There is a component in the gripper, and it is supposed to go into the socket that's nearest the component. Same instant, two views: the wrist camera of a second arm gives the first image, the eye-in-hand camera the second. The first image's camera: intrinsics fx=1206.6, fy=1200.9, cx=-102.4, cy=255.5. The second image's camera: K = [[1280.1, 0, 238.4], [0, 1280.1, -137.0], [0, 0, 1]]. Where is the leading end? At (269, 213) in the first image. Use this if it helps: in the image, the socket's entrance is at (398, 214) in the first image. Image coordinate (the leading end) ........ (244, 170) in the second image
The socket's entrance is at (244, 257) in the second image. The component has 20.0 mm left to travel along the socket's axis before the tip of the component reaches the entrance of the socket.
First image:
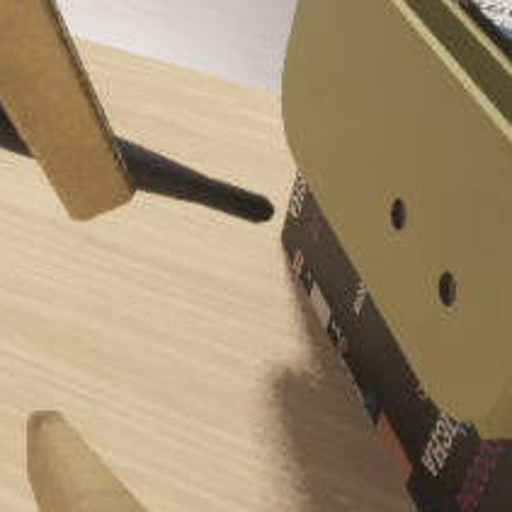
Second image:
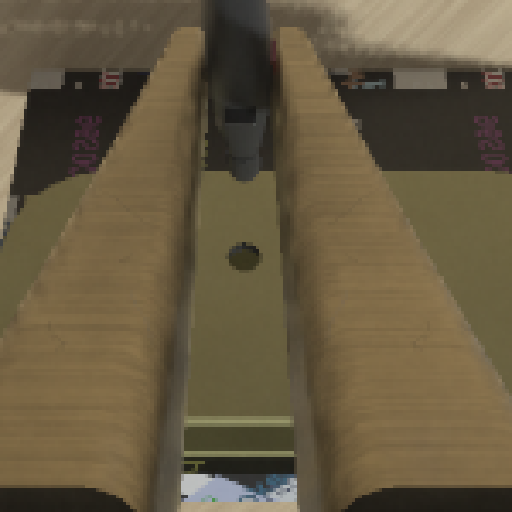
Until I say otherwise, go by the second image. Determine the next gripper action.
Tilt the component's back end 23.6 degrees farther from the camera, pivoting on its leading end. Move the component 1 mm farther from the camera. Then slide it straight in.
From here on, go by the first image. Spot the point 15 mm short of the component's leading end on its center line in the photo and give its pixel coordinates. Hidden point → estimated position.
(185, 184)
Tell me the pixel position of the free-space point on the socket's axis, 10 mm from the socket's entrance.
(333, 216)
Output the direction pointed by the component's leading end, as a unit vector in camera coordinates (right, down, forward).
[0.91, 0.27, 0.31]
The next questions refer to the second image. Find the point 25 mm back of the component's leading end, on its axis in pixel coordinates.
(240, 105)
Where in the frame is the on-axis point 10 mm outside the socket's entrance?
(244, 212)
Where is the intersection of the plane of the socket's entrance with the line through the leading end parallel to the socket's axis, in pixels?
(244, 263)
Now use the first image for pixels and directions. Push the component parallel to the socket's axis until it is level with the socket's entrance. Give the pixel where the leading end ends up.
(400, 209)
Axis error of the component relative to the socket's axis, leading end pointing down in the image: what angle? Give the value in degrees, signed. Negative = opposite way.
17.8
